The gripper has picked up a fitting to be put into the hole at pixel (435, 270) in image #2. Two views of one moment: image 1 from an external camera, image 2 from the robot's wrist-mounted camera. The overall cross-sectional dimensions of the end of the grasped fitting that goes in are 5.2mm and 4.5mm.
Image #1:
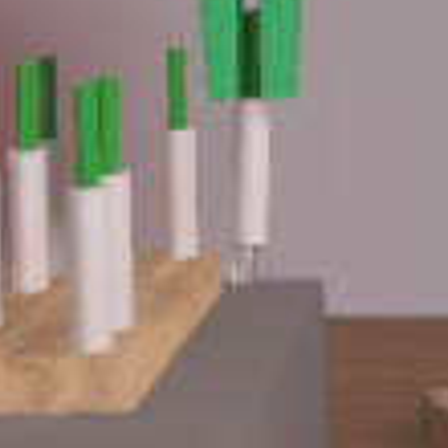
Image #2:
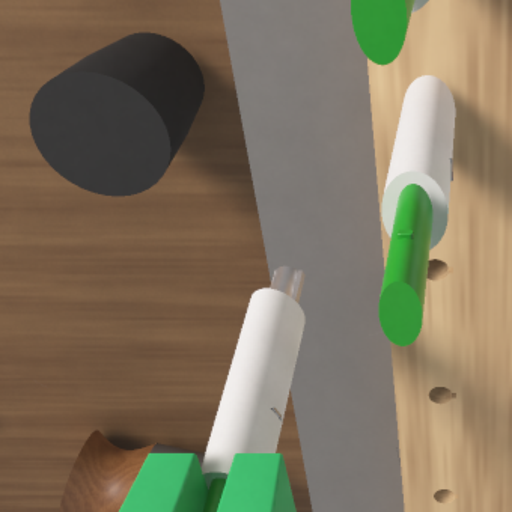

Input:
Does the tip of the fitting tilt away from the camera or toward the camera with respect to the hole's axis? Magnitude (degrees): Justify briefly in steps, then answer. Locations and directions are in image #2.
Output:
If it were straight, the fitting would be seen about 38° from end-on
It's seen about 51° from end-on
Its rear end leans 51 - 38 = 13° away from the camera, so its tip points toward the camera
So: 13° toward

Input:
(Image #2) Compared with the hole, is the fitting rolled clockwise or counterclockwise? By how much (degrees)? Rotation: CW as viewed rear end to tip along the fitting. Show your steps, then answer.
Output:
Across its tip, its midline runs from (273, 276) to (302, 272)
Matched to the hole, that would run from (272, 274) to (303, 274)
So it's rolled about 13° counterclockwise
So: 13° counterclockwise

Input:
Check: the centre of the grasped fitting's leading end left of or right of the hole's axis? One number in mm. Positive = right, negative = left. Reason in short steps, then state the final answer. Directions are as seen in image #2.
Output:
Tip at (287, 274), hole at (435, 270)
Gap along the axis ≈ 4.8 mm
Pushed straight in, it lands at (293, 258)
Its miss has a component of 141.3 px left
Scale that way ≈ 5.76 px/mm
Offset = 141.3 / 5.76 = 24.5 mm
So: -24.5
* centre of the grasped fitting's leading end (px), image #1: (246, 284)
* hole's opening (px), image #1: (132, 305)
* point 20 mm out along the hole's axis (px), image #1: (130, 212)
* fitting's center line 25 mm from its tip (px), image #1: (249, 167)
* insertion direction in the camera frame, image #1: [0.02, 1.00, 0.08]
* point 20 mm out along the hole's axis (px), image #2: (429, 344)
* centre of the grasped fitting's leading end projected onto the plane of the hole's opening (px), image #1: (246, 306)

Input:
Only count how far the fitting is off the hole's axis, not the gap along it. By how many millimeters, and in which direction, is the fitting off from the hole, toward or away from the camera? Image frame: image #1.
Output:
5.3 mm toward the camera

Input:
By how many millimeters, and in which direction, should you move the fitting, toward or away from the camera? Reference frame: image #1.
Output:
5.3 mm away from the camera
